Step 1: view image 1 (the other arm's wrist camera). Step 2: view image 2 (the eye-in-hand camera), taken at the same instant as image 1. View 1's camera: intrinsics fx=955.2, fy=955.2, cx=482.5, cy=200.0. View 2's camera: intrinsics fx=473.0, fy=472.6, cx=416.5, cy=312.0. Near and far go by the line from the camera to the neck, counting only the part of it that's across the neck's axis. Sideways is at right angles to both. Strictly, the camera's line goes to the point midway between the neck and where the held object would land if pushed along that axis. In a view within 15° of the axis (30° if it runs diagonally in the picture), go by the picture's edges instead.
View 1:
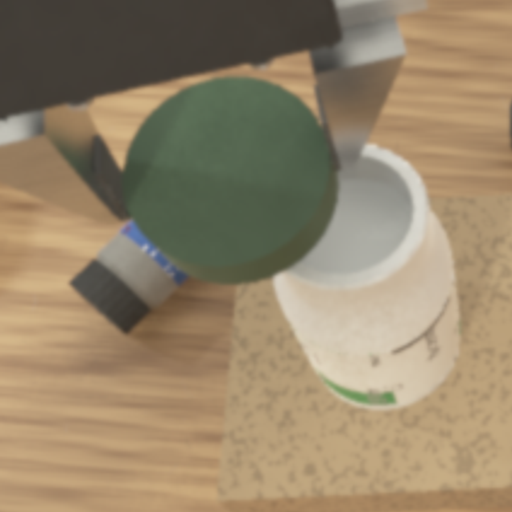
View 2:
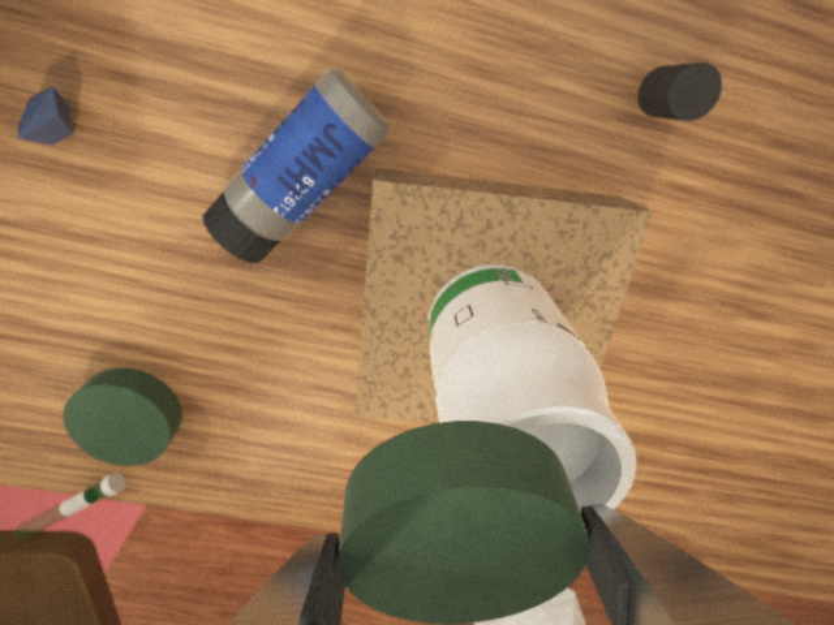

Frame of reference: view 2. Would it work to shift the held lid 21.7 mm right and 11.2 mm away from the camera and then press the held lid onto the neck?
No. Swing the held lid's back end 8 degrees toward the camera, pivoting on its leading end. Then make that move, and guide it straight on.
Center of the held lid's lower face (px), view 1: (241, 191)
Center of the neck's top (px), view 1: (345, 212)
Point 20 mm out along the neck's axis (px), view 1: (332, 171)
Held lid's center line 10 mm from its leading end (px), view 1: (231, 175)
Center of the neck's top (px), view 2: (549, 480)
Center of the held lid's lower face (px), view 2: (455, 497)
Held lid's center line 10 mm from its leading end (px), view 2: (460, 540)
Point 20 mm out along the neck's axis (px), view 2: (577, 554)
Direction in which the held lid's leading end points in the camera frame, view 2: [-0.04, -0.55, 0.83]
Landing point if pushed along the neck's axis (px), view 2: (451, 466)
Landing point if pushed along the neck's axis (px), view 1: (250, 209)
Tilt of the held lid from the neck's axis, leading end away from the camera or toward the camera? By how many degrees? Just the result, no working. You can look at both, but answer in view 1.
Away, 8 degrees
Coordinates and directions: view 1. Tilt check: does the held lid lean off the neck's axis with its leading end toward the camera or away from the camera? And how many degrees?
Away, 8 degrees
